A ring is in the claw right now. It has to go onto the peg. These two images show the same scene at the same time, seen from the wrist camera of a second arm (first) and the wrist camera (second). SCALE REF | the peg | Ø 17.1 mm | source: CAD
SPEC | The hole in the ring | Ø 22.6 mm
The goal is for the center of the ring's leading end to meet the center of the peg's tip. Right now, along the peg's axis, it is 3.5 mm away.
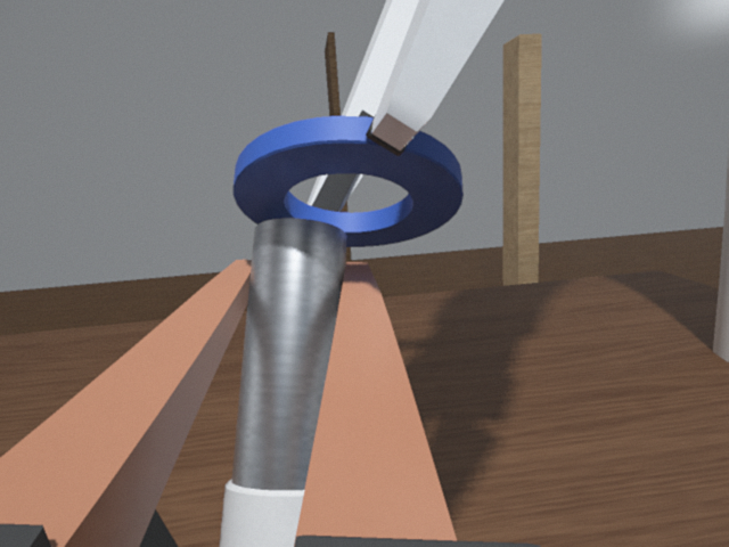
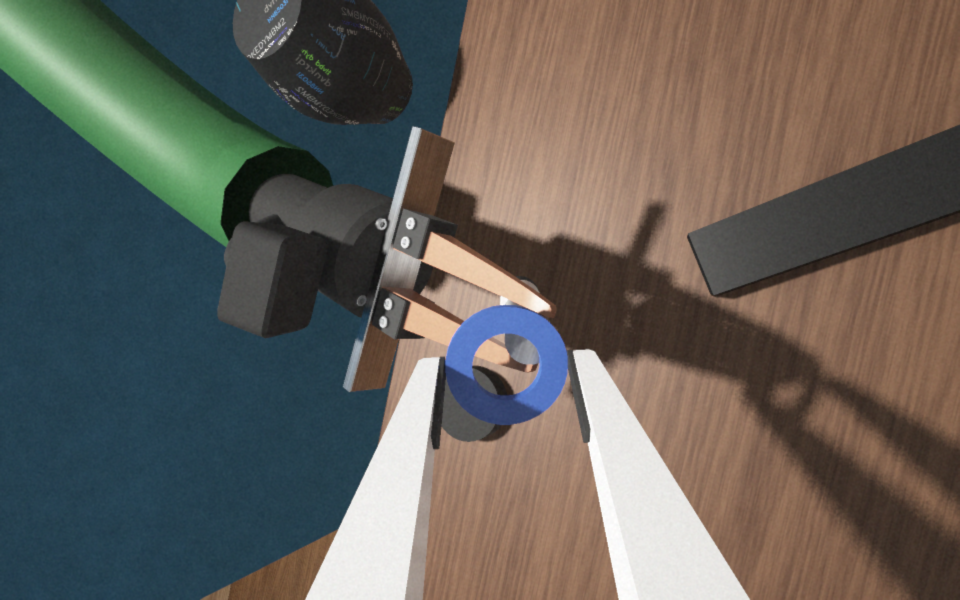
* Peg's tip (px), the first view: (301, 234)
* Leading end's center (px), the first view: (348, 206)
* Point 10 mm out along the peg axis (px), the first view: (304, 184)
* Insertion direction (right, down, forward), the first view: [-0.03, 0.97, -0.25]
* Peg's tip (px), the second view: (530, 340)
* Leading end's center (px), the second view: (505, 363)
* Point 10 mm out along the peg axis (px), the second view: (532, 348)
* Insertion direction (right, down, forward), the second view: [0.03, -0.19, 0.98]
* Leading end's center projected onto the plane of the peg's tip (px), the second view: (505, 360)
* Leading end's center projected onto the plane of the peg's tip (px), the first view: (348, 225)
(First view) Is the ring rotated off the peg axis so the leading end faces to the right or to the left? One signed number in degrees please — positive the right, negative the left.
1.0
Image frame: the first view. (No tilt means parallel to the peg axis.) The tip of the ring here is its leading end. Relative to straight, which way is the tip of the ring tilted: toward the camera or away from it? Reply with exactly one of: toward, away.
toward
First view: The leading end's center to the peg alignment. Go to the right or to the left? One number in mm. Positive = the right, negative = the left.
-8.4
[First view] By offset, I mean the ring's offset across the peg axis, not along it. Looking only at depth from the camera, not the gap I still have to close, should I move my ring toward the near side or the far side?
Toward the far side.
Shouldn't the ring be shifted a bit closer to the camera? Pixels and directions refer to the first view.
No
